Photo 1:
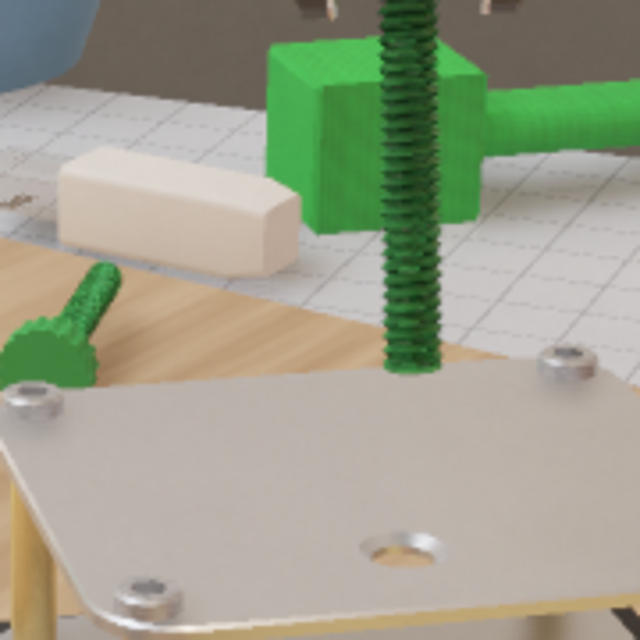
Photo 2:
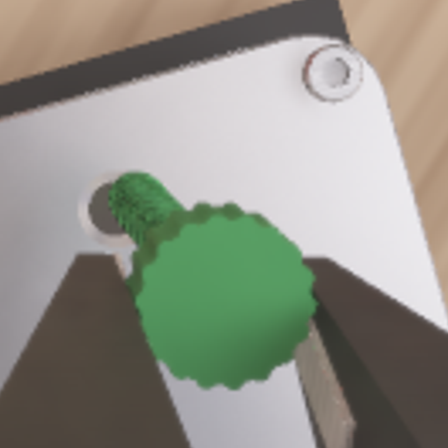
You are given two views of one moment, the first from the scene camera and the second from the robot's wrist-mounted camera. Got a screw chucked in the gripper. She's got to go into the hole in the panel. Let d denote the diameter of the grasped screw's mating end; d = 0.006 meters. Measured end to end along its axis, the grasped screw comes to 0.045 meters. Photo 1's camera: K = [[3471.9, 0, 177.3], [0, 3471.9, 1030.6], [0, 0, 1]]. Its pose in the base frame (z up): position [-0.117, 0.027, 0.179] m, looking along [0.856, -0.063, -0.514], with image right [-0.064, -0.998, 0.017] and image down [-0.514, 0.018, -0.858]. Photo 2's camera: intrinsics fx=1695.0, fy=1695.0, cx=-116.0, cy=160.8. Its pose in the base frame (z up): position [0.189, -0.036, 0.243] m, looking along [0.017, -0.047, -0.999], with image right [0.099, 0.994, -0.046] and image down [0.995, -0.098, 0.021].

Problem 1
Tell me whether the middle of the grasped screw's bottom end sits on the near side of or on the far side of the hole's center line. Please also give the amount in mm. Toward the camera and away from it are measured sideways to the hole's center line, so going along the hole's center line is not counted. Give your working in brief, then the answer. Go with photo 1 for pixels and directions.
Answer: Tip at (413, 368), hole at (403, 549)
Gap along the axis ≈ 19.6 mm
Pushed straight in, it lands at (402, 558)
Its miss has a component of 8.9 px to the near side
Scale that way ≈ 3.98 px/mm
Offset = 8.9 / 3.98 = 2.2 mm
Answer: 2.2 mm to the near side

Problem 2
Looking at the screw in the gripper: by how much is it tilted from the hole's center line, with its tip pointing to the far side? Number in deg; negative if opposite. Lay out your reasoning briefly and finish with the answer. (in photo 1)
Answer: If it were straight, the screw would be seen about 70° from end-on
It's seen about 78° from end-on
Its rear end leans 78 - 70 = 8° to the far side, so its tip points to the near side
Answer: -8

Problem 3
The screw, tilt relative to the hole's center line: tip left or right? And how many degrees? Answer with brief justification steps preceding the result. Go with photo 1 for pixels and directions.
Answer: Tip at (413, 368)
30 mm back along its center line: (409, 46)
If it were straight, that would be at (430, 55)
The difference has a component of 21.6 px left
At about 10.89 px/mm, that's 21.6 / 10.89 = 2.0 mm
Its rear end leans asin(2.0 / 30) = 4° that way, so its tip points right
Answer: 4° right

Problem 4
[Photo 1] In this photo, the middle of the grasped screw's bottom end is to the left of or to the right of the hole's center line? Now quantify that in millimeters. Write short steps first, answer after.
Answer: Tip at (413, 368), hole at (403, 549)
Gap along the axis ≈ 19.6 mm
Pushed straight in, it lands at (402, 558)
Its miss has a component of 0.7 px left
Scale that way ≈ 10.11 px/mm
Offset = 0.7 / 10.11 = 0.1 mm
Answer: 0.1 mm left
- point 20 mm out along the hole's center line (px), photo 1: (414, 357)
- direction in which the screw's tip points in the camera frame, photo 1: [0.04, 0.92, 0.38]
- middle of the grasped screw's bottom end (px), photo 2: (135, 197)
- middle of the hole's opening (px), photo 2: (116, 209)
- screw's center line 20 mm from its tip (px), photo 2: (169, 237)
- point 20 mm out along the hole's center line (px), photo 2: (134, 218)
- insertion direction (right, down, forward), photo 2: [0.05, -0.02, 1.00]
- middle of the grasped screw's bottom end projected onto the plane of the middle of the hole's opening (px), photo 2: (118, 190)
